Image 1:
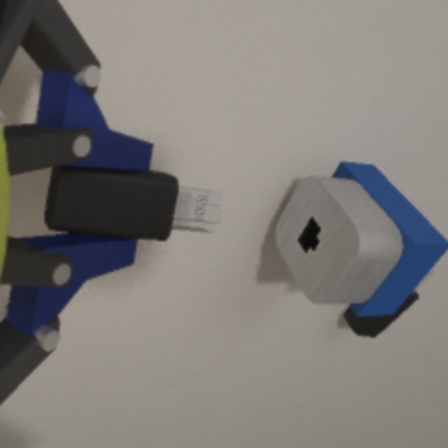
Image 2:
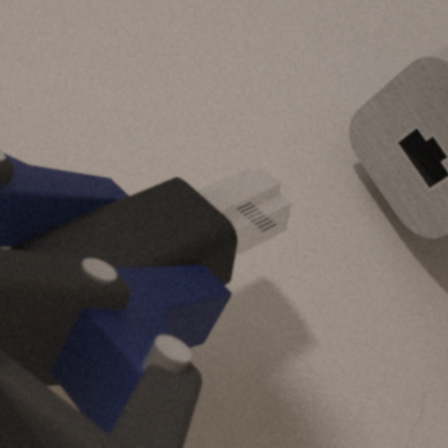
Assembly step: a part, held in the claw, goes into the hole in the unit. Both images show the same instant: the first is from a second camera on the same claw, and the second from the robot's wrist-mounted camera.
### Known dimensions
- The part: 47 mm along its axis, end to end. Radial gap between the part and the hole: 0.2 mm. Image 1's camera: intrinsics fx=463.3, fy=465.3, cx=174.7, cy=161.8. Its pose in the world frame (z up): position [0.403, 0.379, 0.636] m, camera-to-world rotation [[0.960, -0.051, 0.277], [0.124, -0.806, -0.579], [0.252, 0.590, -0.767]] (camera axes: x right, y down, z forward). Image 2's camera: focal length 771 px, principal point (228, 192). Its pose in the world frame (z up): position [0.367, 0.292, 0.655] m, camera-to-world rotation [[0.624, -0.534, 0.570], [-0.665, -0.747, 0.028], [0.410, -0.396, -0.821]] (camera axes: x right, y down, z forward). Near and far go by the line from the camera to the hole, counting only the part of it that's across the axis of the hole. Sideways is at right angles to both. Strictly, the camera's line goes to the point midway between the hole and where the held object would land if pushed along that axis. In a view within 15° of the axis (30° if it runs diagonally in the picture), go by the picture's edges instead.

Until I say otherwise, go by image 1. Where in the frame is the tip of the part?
(212, 211)
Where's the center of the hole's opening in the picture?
(309, 235)
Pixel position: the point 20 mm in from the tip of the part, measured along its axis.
(149, 204)
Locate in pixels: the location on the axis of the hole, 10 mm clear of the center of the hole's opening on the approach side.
(284, 234)
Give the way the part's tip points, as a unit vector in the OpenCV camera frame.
[0.90, 0.14, 0.41]
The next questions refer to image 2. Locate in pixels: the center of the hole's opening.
(423, 158)
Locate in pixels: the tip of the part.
(268, 198)
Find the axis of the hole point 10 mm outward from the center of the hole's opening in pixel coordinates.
(394, 176)
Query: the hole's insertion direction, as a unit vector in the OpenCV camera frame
[0.73, -0.39, 0.56]
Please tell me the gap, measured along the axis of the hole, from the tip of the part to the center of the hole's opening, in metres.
0.0401
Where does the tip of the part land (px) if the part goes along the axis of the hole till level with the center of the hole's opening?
(402, 122)
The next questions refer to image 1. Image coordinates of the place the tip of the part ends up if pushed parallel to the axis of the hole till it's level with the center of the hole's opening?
(322, 217)
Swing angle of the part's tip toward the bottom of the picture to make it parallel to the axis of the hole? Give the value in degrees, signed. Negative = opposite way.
-3
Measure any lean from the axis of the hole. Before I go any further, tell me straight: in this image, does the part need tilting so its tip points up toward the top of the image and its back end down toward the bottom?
Yes
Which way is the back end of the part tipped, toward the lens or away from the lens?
Toward the lens
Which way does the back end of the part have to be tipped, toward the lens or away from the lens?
Away from the lens
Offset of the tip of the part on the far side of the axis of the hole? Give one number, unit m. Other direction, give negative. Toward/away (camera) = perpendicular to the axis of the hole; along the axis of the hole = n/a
-0.0065
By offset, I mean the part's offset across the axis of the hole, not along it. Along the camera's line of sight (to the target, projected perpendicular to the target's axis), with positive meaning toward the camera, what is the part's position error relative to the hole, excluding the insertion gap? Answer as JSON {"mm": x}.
{"mm": 6.5}
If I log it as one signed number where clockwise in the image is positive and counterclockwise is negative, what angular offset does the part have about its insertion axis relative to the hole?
-30°
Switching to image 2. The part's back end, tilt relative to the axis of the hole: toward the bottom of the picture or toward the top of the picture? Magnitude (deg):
4° up
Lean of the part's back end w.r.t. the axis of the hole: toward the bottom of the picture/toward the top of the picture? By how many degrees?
4° up
